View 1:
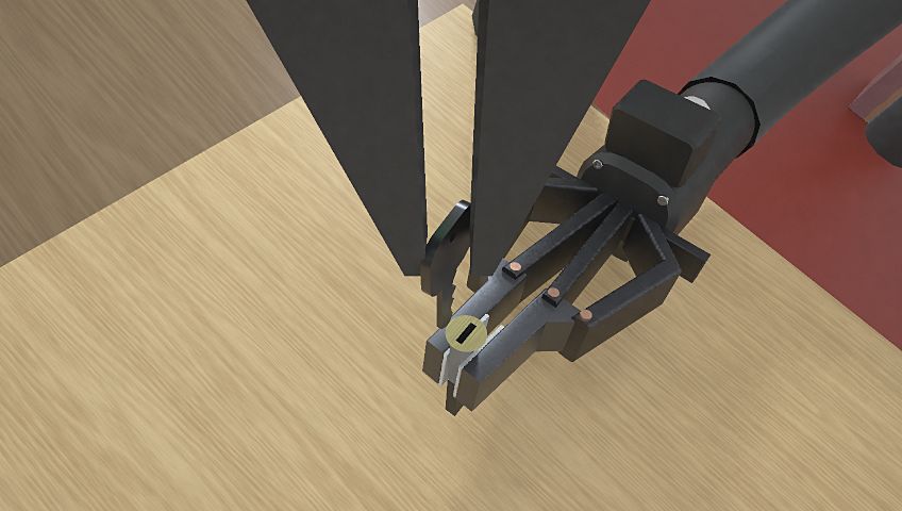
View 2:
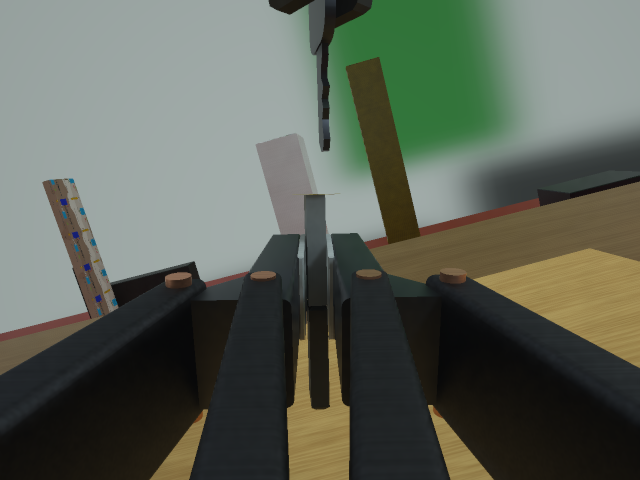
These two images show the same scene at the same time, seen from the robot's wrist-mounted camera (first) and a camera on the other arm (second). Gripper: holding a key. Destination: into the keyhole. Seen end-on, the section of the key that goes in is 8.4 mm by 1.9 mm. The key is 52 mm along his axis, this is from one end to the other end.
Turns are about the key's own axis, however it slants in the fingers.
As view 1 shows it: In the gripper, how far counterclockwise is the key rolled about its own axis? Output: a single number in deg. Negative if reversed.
-30.6
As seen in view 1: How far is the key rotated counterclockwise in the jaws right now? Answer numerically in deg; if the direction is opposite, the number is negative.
-30.6
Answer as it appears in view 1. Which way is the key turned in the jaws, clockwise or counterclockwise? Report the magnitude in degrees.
Clockwise, 30.6°
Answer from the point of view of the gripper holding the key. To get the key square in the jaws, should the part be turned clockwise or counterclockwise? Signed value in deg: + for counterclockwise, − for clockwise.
30.6
